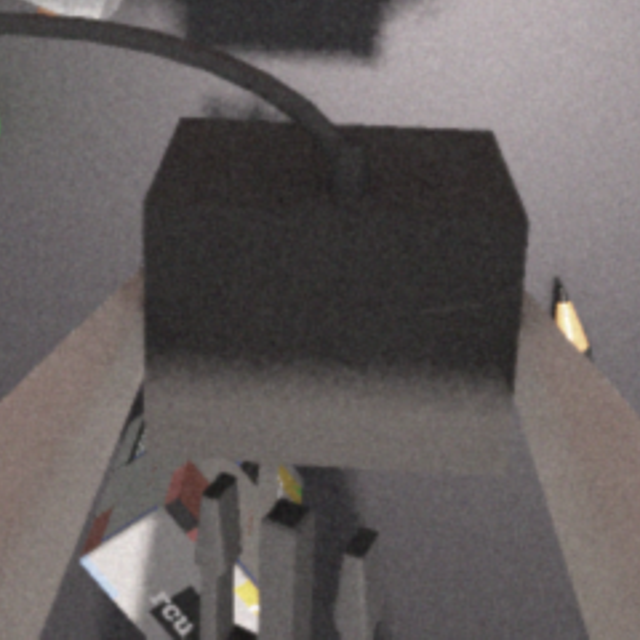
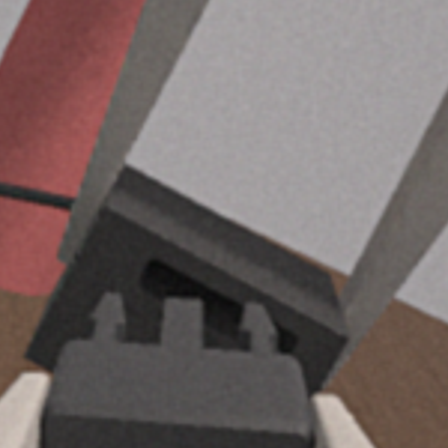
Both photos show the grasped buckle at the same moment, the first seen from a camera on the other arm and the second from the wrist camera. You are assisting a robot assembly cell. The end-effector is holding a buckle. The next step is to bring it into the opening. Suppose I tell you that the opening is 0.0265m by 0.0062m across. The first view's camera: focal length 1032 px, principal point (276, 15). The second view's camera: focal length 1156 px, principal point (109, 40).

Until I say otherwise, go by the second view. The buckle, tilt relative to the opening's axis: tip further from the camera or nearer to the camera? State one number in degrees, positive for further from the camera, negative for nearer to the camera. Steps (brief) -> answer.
Tip at (182, 317)
30 mm back along its center line: (178, 396)
If it were straight, that would be at (175, 402)
The difference has a component of 5.6 px nearer to the camera
At about 8.01 px/mm, that's 5.6 / 8.01 = 0.7 mm
Its tail end leans asin(0.7 / 30) = 1° that way, so its tip points further from the camera
Final answer: 1

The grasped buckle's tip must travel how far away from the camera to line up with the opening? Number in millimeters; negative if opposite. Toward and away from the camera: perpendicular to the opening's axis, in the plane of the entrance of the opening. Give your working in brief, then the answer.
The second view: tip at (182, 317), opening at (216, 312)
The first view: tip at (287, 512), opening at (338, 432)
Let g be the gap along the axis, d the offset away from the second view's camera, and s the offset to the right in the second view
s ≈ -5.1 mm
In the second view it looks 0.7 mm out along the axis: 0.33 g + 0.94 d + 0.04 s = 0.7
In the first view it looks 10.0 mm out along the axis: 0.81 g - 0.54 d + 0.25 s = 10.0
Solving: g = 11.8 mm, d = -3.2 mm
Final answer: 3.2

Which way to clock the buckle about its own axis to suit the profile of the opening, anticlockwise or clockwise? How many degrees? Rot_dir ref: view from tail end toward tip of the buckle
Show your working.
Across its tip, its midline runs from (103, 311) to (262, 322)
Matched to the opening, that would run from (112, 278) to (252, 355)
So it's rolled about 25° anticlockwise
Final answer: Clockwise, 25°

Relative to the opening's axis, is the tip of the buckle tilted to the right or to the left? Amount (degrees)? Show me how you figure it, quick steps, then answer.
Tip at (182, 317)
30 mm back along its center line: (178, 396)
If it were straight, that would be at (175, 402)
The difference has a component of 2.6 px to the right
At about 8.35 px/mm, that's 2.6 / 8.35 = 0.3 mm
Its tail end leans asin(0.3 / 30) = 1° that way, so its tip points to the left
Final answer: Left, 1°

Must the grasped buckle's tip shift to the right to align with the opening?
Yes

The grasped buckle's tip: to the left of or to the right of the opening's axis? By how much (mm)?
Left, 5.1 mm

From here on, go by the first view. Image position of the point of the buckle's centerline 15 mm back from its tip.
(284, 612)

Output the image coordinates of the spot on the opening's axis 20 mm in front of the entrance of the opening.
(332, 565)

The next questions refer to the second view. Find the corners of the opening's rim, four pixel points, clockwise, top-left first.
(151, 254), (301, 336), (282, 370), (132, 288)

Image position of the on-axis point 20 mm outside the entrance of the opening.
(216, 361)

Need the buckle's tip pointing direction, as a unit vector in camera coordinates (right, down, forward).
[0.08, -0.08, 0.99]

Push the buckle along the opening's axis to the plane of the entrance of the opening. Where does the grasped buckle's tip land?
(184, 291)

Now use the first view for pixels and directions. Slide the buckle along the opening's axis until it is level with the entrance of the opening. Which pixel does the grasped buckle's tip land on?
(290, 432)

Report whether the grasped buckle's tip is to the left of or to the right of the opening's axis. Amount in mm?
Left, 6.0 mm
